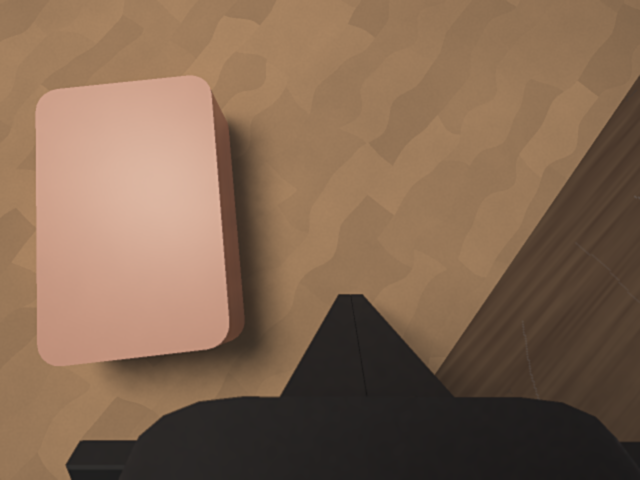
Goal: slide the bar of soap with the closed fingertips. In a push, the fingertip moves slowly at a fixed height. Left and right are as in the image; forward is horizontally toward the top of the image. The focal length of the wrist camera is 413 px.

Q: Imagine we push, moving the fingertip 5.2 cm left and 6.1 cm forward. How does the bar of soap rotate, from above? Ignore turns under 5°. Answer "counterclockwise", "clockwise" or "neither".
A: counterclockwise

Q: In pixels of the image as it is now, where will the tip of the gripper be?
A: [198, 123]

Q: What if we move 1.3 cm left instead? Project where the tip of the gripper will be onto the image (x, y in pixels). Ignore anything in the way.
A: [308, 301]

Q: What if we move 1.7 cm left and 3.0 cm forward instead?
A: [299, 211]

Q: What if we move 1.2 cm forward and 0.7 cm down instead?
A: [348, 265]

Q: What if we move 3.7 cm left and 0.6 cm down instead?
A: [239, 301]

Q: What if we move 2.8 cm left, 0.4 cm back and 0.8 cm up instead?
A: [260, 316]
